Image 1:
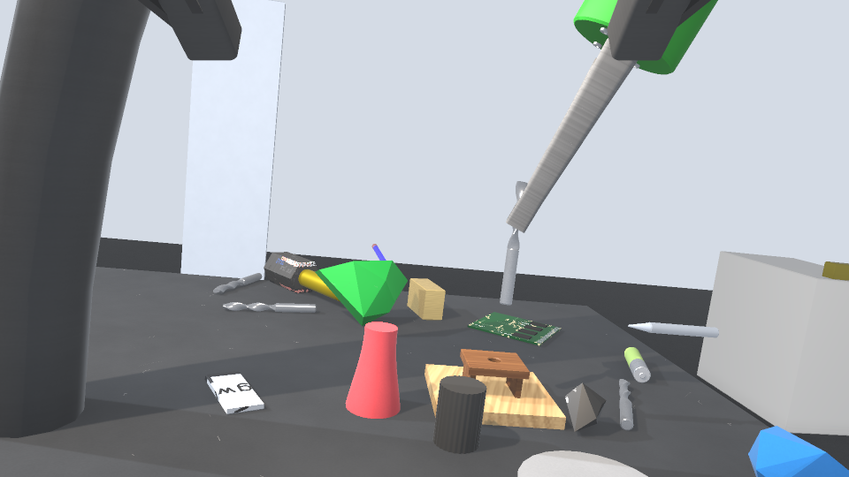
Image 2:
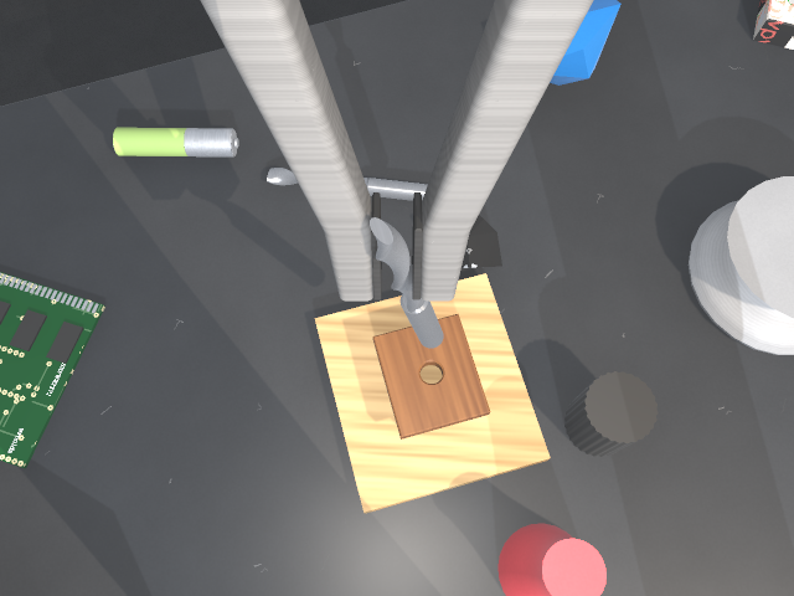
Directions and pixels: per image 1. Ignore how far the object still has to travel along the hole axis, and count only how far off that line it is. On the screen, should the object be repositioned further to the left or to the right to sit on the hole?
It should be repositioned further to the left.
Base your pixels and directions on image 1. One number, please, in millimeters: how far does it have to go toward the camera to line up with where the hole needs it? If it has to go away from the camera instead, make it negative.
+1 mm
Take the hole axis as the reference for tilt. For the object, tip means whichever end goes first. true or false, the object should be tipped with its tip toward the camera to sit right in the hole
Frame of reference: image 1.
false
